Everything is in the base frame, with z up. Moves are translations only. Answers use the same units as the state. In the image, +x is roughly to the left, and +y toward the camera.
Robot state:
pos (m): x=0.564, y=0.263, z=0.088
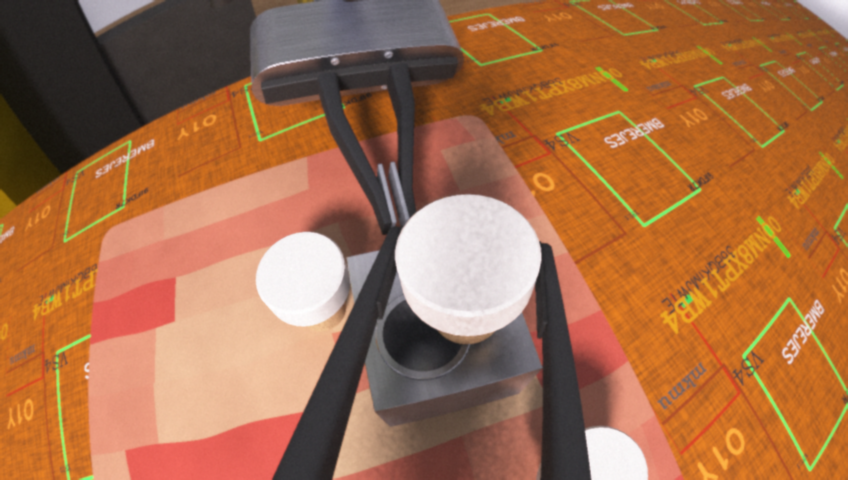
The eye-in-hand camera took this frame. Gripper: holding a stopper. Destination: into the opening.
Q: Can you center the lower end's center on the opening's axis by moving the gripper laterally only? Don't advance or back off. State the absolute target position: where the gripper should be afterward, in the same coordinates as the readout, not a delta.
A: x=0.582, y=0.270, z=0.088
